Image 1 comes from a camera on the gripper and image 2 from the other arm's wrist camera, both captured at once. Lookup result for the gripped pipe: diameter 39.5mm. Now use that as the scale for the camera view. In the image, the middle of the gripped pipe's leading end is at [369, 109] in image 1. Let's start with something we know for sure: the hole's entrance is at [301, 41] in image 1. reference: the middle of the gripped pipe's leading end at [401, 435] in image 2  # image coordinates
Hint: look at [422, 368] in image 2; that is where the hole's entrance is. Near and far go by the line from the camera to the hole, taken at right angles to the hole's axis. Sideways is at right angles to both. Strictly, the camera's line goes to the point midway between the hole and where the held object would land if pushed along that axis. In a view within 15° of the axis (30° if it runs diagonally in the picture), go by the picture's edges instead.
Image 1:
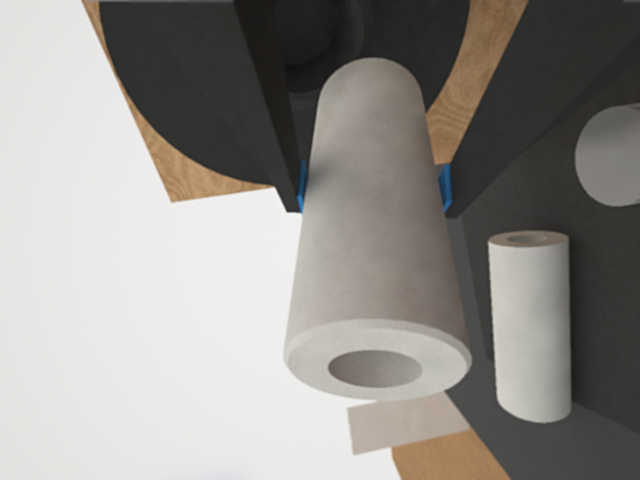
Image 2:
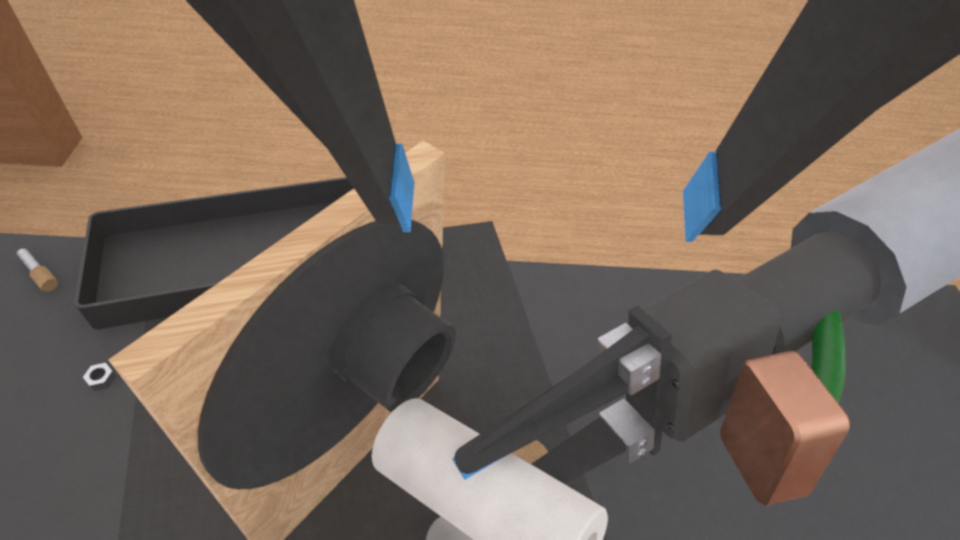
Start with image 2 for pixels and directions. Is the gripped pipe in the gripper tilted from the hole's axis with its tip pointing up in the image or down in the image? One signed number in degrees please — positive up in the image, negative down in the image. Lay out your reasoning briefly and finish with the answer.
Tip at [401, 435]
50 mm back along its center line: [481, 487]
If it were straight, that would be at [481, 501]
The difference has a component of 12.0 px up in the image
At about 2.28 px/mm, that's 12.0 / 2.28 = 5.3 mm
Its tail end leans asin(5.3 / 50) = 6° that way, so its tip points down in the image
=> -6
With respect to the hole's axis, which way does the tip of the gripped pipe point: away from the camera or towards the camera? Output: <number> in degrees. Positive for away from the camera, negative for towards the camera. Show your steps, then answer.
If it were straight, the gripped pipe would be seen about 72° from end-on
It's seen about 58° from end-on
Its tail end leans 72 - 58 = 14° towards the camera, so its tip points away from the camera
=> 14
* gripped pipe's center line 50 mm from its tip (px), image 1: [371, 199]
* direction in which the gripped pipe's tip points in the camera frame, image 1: [0.07, -0.76, 0.65]
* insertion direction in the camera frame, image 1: [-0.19, -0.75, 0.63]
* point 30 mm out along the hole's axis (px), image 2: [470, 405]
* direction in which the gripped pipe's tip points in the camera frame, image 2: [-0.78, -0.31, 0.54]
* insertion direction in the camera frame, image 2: [-0.78, -0.51, 0.37]
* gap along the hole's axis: 7.9 mm
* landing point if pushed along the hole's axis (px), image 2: [390, 425]
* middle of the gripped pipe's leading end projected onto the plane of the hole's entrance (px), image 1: [364, 98]
